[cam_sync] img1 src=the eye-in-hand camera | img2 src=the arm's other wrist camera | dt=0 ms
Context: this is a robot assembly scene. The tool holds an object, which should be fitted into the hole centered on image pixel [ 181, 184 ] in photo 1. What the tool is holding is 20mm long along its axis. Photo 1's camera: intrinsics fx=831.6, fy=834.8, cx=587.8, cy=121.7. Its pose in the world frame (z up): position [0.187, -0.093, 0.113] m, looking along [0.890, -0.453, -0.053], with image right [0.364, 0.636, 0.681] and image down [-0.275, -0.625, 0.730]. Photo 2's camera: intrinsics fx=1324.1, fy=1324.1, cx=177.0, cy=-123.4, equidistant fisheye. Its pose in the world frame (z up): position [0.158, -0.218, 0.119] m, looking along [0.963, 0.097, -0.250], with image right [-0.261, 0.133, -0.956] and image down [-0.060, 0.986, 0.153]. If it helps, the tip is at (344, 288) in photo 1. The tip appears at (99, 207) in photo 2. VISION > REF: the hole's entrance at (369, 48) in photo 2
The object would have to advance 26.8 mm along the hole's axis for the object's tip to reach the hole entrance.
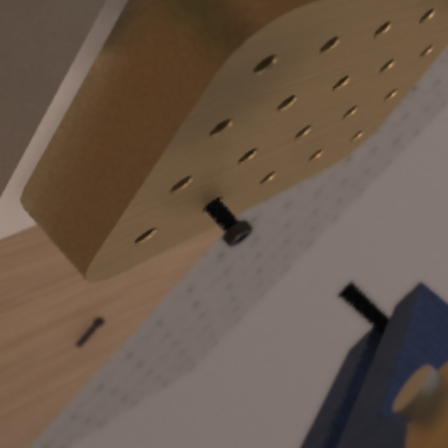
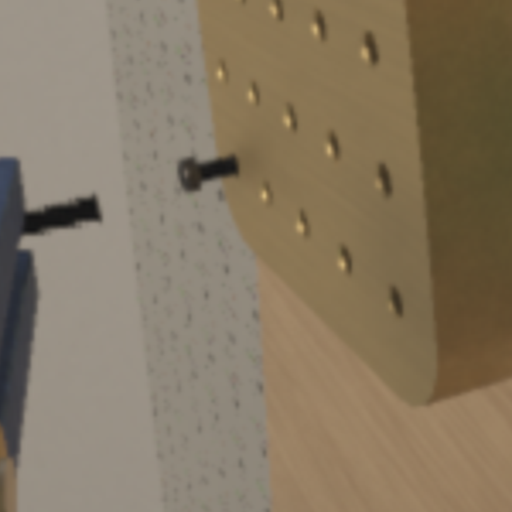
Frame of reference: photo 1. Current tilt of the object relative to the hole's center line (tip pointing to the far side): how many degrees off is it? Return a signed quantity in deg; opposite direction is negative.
-0.5
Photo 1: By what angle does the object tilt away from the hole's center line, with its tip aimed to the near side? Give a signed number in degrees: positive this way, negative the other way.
0.5
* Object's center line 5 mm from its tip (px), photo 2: (44, 220)
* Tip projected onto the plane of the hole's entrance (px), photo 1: (214, 141)
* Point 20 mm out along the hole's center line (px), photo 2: (160, 91)
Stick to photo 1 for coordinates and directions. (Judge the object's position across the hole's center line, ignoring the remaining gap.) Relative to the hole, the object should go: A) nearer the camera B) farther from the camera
B
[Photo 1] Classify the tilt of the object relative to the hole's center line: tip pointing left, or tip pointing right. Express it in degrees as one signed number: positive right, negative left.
-4.8
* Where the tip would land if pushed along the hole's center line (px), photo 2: (377, 145)
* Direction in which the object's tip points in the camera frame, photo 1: [-0.74, -0.68, 0.01]
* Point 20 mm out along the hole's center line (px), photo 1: (275, 290)
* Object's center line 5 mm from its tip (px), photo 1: (371, 313)
